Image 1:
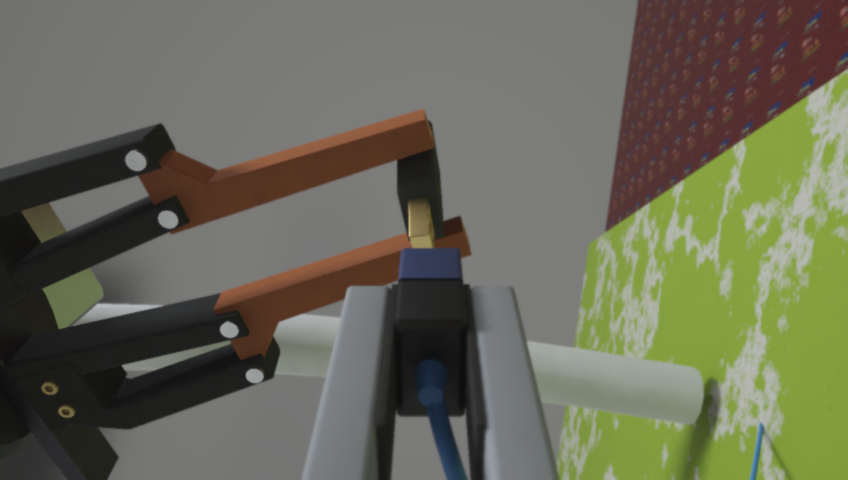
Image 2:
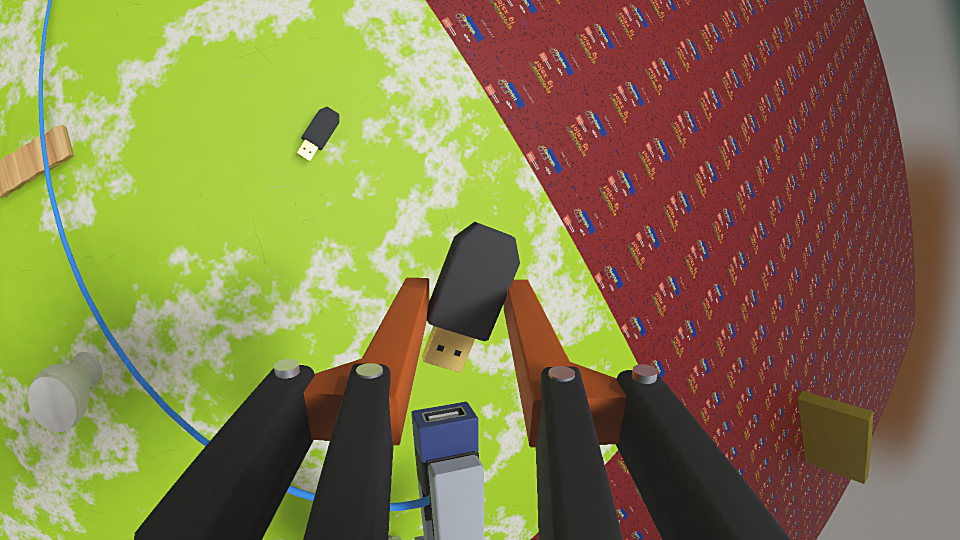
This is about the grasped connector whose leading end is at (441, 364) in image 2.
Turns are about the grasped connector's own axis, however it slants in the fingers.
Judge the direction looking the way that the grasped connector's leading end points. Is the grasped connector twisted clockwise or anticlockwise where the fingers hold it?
Anticlockwise
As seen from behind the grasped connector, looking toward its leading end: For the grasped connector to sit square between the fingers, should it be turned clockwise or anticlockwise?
Clockwise
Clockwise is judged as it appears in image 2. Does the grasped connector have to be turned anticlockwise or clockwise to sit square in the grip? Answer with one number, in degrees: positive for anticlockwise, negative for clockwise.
-11.1
